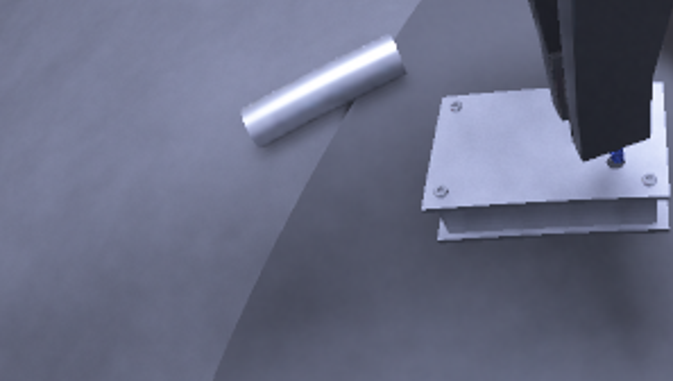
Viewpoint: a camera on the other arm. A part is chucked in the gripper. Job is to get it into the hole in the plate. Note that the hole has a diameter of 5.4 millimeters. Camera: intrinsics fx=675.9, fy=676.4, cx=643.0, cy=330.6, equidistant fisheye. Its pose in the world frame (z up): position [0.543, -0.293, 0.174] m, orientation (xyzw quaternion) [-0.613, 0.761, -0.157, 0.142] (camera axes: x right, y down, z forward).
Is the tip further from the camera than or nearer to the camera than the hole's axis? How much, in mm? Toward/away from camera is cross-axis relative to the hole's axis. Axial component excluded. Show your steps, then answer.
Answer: Tip at x=618, y=158, hole at x=615, y=161
Gap along the axis ≈ 1.3 mm
Pushed straight in, it lands at x=618, y=161
Its miss has a component of 0.5 px further from the camera
Scale that way ≈ 2.65 px/mm
Offset = 0.5 / 2.65 = 0.2 mm
Answer: 0.2 mm further

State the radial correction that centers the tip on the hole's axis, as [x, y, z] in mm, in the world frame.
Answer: [-0.1, 0.8, 0.0]

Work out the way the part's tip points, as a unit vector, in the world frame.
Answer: [0.13, -0.11, -0.98]

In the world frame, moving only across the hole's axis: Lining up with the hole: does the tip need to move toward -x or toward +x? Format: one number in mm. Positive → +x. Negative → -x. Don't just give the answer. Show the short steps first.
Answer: Move to the right ≈ -0.8 mm, along [-0.12, -0.99, 0.00]
Move further from the camera ≈ -0.2 mm, along [0.99, -0.12, 0.00]
x: -0.8 × -0.12 + -0.2 × 0.99 = -0.1 mm
Answer: -0.1

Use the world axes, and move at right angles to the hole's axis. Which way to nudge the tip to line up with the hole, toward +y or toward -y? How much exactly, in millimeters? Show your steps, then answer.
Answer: Move to the right ≈ -0.8 mm, along [-0.12, -0.99, 0.00]
Move further from the camera ≈ -0.2 mm, along [0.99, -0.12, 0.00]
y: -0.8 × -0.99 + -0.2 × -0.12 = 0.8 mm
Answer: 0.8 mm +y
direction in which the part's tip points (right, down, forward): [0.11, 0.27, 0.96]
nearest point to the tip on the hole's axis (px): x=615, y=159
